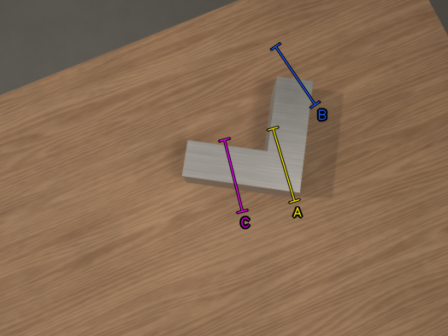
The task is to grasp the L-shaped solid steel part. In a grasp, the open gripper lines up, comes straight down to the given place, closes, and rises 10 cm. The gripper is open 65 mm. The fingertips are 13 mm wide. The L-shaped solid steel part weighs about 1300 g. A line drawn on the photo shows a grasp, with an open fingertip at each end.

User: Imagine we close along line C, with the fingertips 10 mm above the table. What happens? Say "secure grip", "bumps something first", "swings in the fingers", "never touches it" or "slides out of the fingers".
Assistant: swings in the fingers
